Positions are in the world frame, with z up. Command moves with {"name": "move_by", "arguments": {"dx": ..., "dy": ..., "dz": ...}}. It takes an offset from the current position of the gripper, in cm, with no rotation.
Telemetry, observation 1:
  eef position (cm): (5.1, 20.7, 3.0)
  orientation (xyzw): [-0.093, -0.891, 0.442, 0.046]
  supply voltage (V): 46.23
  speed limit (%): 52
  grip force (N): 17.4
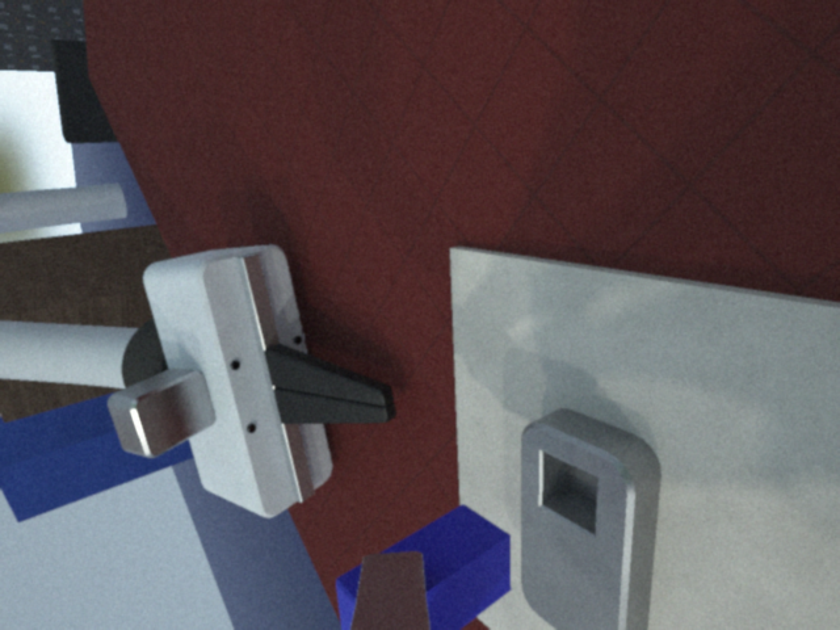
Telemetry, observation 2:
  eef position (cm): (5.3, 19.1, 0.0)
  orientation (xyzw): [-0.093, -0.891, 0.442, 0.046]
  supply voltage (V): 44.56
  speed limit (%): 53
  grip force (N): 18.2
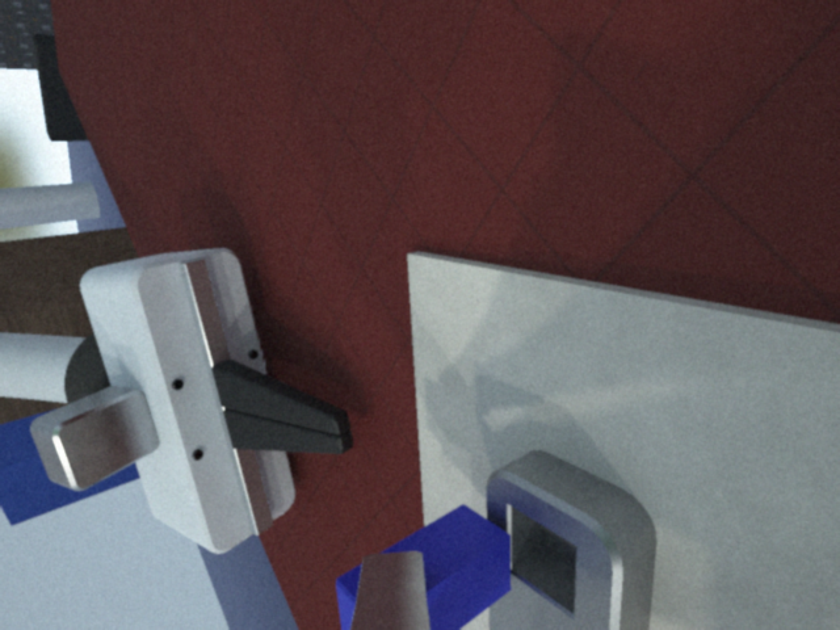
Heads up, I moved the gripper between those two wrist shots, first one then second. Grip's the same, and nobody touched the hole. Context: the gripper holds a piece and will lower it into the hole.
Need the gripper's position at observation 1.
(5.1, 20.7, 3.0)
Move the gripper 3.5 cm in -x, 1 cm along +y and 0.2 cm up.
{"name": "move_by", "arguments": {"dx": -3.5, "dy": 1.0, "dz": 0.2}}
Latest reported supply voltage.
44.56 V
